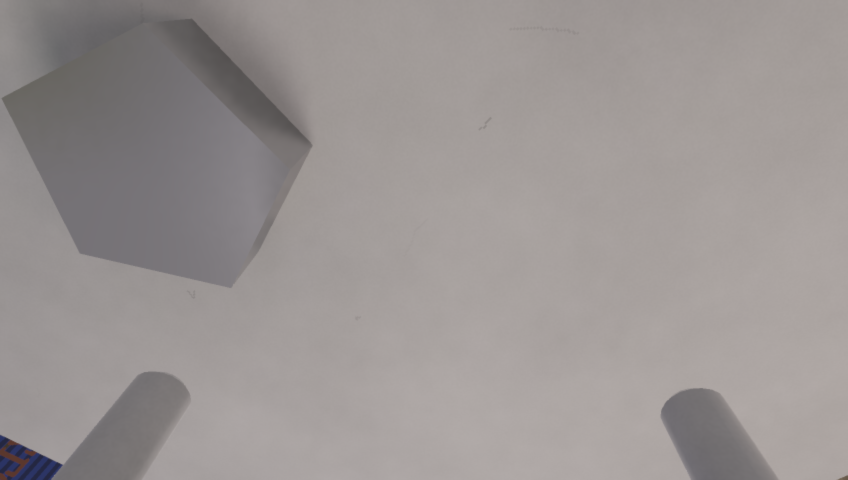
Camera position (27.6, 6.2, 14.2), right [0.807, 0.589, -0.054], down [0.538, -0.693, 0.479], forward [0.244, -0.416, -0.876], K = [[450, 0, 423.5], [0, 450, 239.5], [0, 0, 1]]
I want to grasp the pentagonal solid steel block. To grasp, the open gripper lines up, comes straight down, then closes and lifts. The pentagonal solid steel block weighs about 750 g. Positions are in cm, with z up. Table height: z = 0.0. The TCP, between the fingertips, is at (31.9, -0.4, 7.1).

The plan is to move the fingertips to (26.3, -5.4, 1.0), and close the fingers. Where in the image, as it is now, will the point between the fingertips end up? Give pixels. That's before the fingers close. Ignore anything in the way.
(223, 267)

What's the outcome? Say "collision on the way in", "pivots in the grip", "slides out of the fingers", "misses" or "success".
slides out of the fingers

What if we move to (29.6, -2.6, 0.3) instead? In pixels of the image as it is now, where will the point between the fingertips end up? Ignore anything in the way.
(345, 254)

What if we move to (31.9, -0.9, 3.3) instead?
(417, 308)
